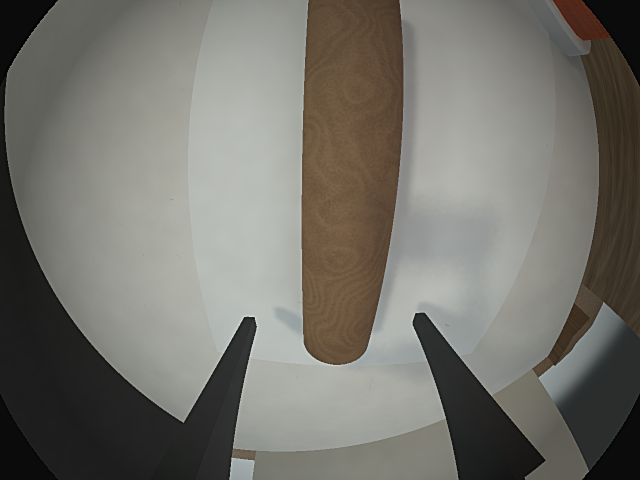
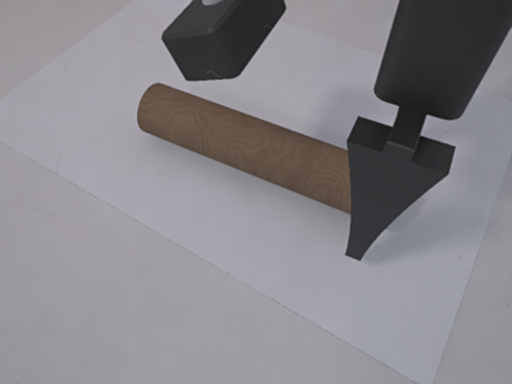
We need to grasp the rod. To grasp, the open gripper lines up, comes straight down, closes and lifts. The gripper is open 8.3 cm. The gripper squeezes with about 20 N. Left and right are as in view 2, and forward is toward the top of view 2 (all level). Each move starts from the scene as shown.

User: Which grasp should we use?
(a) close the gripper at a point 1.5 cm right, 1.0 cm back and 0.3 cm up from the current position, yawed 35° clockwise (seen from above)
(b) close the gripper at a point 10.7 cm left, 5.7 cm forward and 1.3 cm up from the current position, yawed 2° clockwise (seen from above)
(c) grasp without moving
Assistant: (c)

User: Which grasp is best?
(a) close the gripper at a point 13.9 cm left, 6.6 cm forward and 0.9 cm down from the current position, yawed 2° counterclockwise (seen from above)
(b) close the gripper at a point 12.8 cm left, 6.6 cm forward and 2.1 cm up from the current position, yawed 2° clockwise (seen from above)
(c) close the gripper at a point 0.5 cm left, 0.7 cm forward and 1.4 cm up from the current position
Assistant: (a)

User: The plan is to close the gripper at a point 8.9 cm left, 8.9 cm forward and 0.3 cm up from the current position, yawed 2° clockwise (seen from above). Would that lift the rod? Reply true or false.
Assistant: false

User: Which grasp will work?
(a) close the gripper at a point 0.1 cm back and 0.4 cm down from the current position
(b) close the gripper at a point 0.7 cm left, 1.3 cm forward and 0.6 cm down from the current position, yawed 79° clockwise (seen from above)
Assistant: (a)

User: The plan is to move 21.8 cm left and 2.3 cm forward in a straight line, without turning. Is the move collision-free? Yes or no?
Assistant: No

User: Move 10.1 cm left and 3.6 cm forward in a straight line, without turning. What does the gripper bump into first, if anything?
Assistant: Nothing

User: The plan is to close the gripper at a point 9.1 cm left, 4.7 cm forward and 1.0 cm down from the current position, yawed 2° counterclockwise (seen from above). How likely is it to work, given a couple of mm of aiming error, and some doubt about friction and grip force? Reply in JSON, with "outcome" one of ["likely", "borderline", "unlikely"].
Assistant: {"outcome": "likely"}
